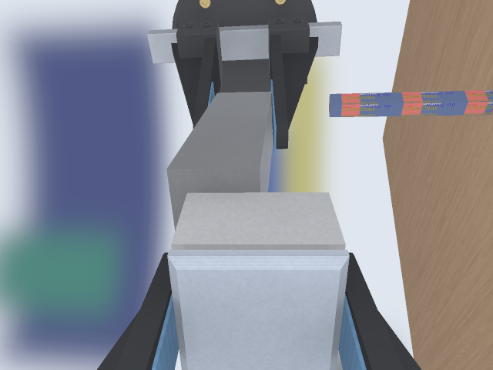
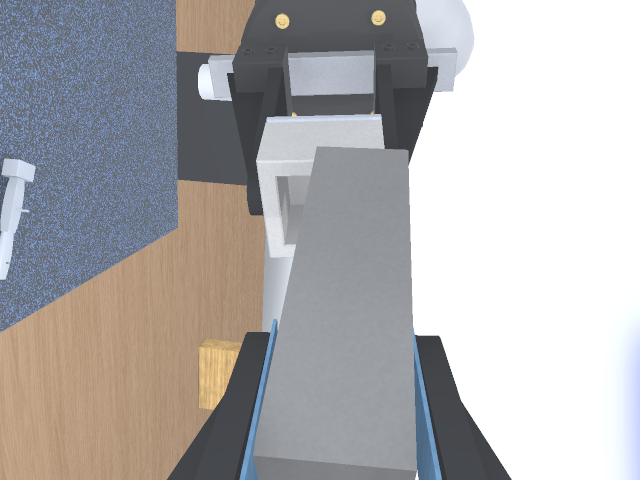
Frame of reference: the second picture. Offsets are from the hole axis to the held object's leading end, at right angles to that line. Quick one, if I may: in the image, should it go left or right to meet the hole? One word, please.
left
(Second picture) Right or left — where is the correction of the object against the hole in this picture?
Left
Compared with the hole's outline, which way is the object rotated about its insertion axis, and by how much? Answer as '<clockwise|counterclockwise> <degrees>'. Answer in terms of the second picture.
clockwise 2
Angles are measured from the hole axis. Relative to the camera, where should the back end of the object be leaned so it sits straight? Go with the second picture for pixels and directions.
Toward the camera
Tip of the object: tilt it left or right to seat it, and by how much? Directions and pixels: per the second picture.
Left by 4°
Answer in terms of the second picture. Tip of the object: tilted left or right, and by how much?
Right by 4°
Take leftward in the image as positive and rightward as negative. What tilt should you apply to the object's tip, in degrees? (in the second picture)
4°
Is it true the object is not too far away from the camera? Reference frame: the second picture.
Yes
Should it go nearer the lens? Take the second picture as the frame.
No
